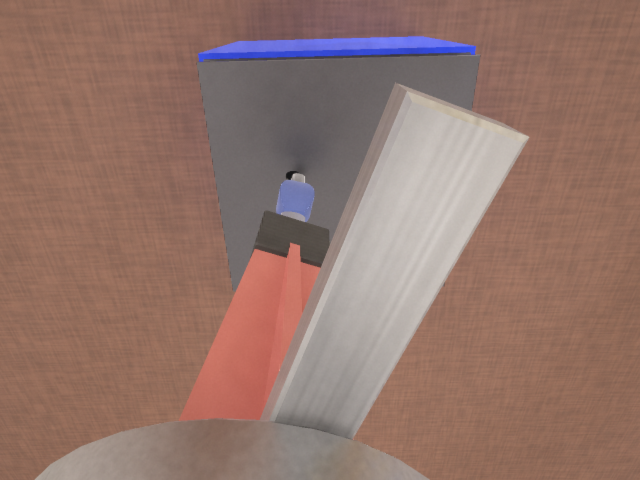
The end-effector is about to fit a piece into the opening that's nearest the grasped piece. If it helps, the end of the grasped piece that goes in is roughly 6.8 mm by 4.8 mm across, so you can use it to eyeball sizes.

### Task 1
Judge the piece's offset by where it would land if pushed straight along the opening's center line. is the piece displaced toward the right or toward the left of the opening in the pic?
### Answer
toward the right
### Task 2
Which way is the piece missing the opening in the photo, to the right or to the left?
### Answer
It's missing it to the right.
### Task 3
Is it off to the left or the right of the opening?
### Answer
right
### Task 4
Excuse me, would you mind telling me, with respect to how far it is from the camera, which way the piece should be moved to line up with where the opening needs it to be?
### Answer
Farther from the camera
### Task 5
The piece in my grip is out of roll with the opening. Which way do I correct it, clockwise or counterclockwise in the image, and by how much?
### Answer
Counterclockwise, by 13.9°.
